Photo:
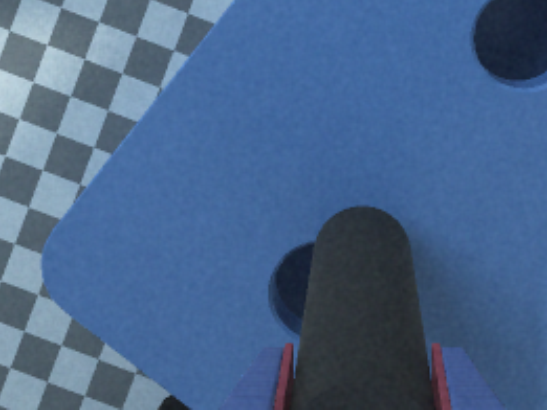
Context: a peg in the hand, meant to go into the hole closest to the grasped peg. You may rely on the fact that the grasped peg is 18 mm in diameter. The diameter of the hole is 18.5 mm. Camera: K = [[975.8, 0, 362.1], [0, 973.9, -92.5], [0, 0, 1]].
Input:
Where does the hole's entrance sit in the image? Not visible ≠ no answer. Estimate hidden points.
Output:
(321,293)
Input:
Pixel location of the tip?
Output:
(362,255)
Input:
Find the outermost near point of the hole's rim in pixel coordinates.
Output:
(324,244)
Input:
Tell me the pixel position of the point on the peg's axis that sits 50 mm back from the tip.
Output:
(362,382)
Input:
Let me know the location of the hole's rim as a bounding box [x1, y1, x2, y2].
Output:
[271, 244, 371, 343]
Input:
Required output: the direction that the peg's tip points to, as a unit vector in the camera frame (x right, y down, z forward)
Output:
[0.00, 0.02, 1.00]
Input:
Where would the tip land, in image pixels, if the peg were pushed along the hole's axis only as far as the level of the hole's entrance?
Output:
(362,252)
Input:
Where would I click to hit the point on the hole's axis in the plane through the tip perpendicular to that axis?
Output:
(321,297)
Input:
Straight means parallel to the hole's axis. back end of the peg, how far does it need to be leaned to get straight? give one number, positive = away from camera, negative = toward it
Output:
+3°
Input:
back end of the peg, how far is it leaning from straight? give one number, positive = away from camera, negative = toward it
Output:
-3°
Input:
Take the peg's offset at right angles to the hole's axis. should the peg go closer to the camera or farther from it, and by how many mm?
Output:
farther from the camera, 8.1 mm
